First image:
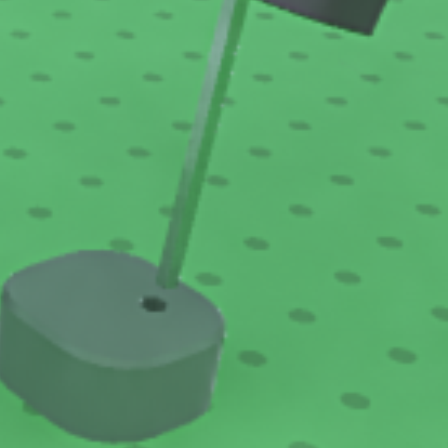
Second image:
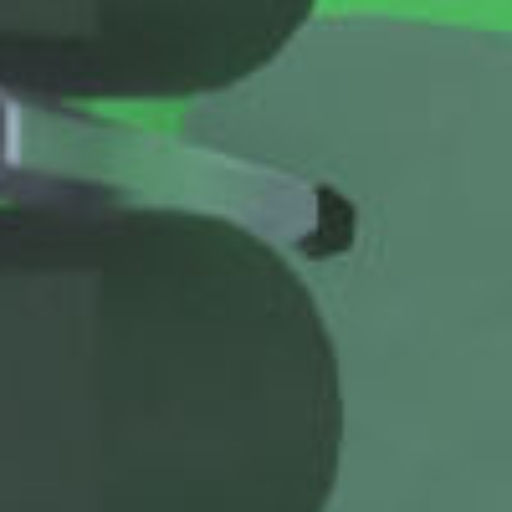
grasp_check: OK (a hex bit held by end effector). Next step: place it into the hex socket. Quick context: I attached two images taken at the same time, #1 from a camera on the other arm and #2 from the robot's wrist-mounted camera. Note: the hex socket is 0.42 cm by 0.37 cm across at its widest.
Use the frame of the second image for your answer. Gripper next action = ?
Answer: Swing the hex bit's rear end 3 degrees to the left and 5 degrees toward the bottom of the picture, pivoting on its tip. Turn it 9 degrees clockwise, as seen from its rear end. Shift the hex bit 1 mm to the right and 1 mm toward the bottom of the picture. Then push it straight in.
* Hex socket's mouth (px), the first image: (153, 304)
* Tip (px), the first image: (166, 283)
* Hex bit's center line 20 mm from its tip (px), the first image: (197, 156)
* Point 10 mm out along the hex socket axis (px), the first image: (164, 239)
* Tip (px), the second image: (288, 210)
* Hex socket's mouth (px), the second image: (320, 222)
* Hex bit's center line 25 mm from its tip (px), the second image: (197, 188)
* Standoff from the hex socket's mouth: 3 mm
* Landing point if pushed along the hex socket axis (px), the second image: (301, 206)
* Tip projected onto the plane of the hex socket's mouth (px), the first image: (162, 304)
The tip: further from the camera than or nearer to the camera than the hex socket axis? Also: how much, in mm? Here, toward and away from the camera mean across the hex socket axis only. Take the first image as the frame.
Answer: 0 mm
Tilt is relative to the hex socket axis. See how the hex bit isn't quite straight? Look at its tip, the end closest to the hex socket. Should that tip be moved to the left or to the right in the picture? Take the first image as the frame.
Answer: Right
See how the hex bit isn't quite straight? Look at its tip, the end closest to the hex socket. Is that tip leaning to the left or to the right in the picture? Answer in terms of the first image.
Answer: Left
